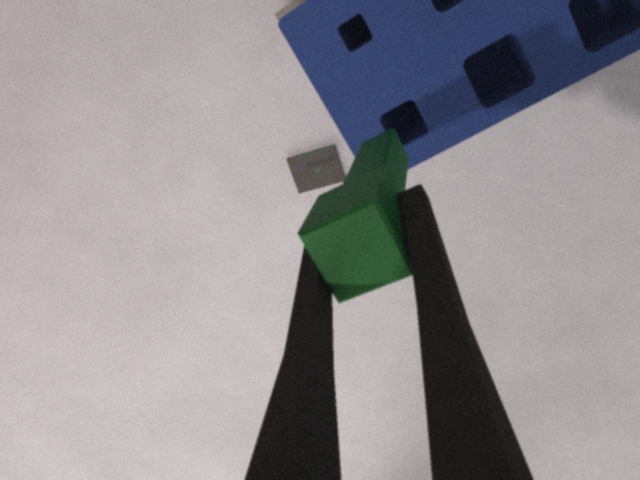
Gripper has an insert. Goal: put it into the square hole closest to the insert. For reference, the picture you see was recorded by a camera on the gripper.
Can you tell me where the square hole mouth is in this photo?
(404, 124)
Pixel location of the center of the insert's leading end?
(384, 152)
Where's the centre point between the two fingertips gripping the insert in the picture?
(364, 214)
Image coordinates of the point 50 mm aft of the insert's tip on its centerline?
(374, 190)
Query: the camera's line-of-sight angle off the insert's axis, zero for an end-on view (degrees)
15 degrees
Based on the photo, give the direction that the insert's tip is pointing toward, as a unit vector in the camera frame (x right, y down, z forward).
[0.18, -0.41, 0.90]
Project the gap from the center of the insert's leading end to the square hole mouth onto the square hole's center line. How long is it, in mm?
Unclear when looking along the axis: probably 12 to 39 mm. A side view would settle it.
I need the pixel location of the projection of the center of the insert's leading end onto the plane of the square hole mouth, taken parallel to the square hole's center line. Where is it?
(386, 132)
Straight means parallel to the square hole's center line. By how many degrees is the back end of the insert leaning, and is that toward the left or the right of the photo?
3°, toward the left.
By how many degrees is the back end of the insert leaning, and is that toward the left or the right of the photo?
3°, toward the left.
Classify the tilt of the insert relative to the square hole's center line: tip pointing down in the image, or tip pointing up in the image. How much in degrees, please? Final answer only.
Down, 1 degree
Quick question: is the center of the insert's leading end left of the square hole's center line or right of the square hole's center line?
Left
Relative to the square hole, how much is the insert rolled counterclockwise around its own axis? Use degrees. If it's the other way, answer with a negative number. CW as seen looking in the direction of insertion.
-2
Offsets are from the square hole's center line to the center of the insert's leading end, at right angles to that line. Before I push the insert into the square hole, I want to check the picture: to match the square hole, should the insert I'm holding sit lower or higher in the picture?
higher
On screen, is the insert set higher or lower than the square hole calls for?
lower
